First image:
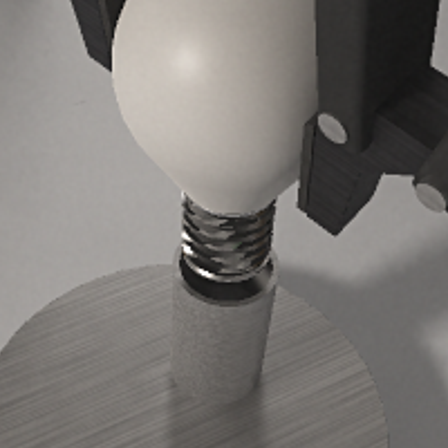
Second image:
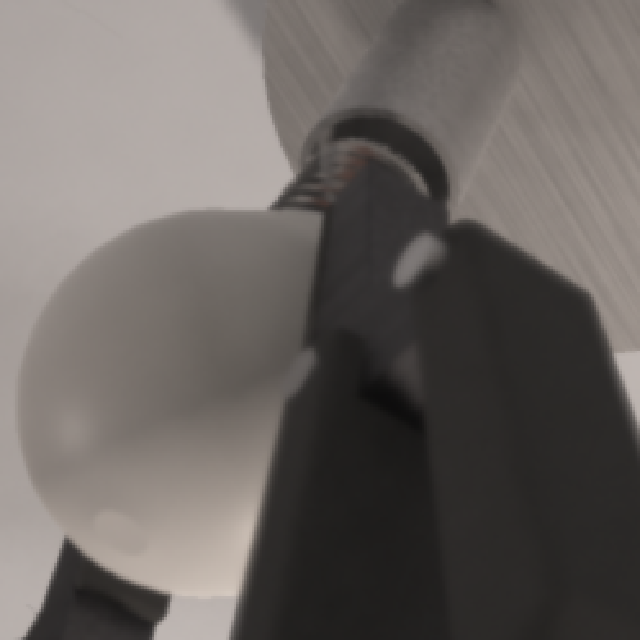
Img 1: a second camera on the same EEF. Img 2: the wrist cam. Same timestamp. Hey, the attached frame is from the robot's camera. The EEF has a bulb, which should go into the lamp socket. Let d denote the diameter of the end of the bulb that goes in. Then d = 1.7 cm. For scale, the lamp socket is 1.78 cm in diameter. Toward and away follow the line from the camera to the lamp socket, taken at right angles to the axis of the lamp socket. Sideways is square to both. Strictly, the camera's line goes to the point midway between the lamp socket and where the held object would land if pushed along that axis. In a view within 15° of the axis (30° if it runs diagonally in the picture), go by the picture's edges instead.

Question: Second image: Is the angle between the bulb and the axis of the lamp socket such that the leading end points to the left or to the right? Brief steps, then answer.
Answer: Leading end at [369, 196]
50 mm back along its center line: [164, 473]
If it were straight, that would be at [209, 473]
The difference has a component of 38.8 px to the left
At about 10.82 px/mm, that's 38.8 / 10.82 = 3.6 mm
Its tail end leans asin(3.6 / 50) = 4° that way, so its leading end points to the right
Final answer: right
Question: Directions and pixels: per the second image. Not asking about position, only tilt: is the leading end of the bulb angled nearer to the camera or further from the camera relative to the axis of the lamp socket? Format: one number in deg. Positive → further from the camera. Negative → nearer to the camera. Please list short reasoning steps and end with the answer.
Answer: If it were straight, the bulb would be seen about 36° from end-on
It's seen about 40° from end-on
Its tail end leans 40 - 36 = 4° further from the camera, so its leading end points nearer to the camera
Final answer: -4
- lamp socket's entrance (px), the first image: [226, 264]
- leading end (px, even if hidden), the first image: [226, 251]
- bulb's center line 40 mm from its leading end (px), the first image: [237, 63]
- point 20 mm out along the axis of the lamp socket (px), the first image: [233, 189]
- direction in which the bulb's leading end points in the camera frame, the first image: [-0.07, 0.63, 0.77]
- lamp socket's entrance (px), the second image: [378, 180]
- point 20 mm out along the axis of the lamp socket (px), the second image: [326, 271]
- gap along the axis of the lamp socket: 3.4 mm
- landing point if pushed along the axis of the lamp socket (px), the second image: [377, 182]
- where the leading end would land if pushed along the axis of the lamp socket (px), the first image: [225, 263]
